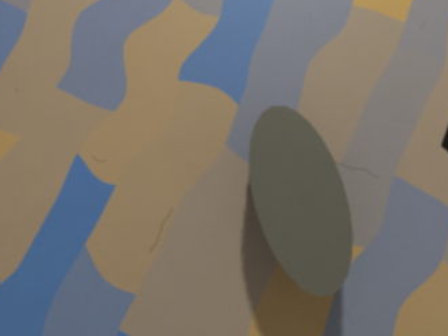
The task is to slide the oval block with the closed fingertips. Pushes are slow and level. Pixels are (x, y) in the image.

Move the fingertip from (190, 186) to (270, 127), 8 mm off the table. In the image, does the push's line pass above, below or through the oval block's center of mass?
Above it

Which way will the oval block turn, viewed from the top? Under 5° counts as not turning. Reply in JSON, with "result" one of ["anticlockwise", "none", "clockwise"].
{"result": "clockwise"}
